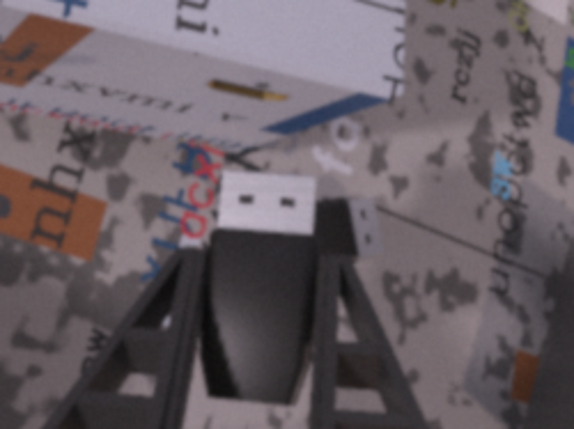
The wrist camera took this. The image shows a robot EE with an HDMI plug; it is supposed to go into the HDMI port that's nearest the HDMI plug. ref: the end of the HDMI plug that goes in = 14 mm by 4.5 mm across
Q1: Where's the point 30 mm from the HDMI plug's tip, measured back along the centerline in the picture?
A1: (254, 377)

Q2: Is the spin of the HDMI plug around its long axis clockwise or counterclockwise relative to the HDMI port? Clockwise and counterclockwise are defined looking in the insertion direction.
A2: Counterclockwise

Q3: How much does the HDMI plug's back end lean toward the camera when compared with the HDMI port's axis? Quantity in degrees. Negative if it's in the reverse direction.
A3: -2

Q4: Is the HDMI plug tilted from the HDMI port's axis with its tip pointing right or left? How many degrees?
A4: Right, 1 deg

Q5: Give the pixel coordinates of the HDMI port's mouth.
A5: (246, 91)

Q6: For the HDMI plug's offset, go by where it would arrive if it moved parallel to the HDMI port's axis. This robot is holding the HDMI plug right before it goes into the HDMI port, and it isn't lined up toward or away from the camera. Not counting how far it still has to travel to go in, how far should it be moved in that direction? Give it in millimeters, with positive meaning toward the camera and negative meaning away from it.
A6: -12.1 mm

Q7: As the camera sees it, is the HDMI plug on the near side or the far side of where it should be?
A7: the near side

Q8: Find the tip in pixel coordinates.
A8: (270, 175)

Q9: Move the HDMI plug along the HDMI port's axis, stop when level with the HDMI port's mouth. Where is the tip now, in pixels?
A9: (276, 70)

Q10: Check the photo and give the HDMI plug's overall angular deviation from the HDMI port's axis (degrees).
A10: 3 deg
